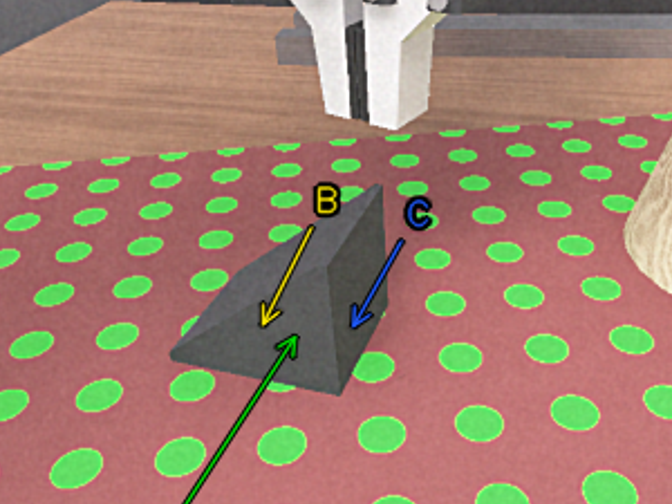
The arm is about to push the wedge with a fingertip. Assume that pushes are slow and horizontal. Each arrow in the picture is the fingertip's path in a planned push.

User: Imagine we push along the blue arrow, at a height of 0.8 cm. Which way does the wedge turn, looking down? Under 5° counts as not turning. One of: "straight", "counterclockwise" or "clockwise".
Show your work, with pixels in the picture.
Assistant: The push goes from [401, 241] to [353, 326].
In the picture, it goes mostly down.
The center of mass is at [302, 296]. Projected to the push's height, it's at [304, 313].
The push's line passes right of the center of mass.
Pushing down, right of the center of mass, turns it clockwise.
Answer: clockwise
